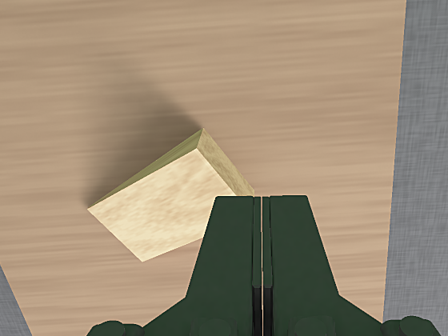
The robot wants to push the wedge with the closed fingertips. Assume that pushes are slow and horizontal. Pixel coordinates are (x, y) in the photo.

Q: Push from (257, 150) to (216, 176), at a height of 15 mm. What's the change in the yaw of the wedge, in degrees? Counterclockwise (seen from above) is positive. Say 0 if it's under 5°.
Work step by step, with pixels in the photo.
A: In the photo, it goes mostly left.
The center of mass is at (184, 196).
The push's line passes through the center of mass.
Pushing left, through the center of mass, slides it with almost no turn.
Answer: 0
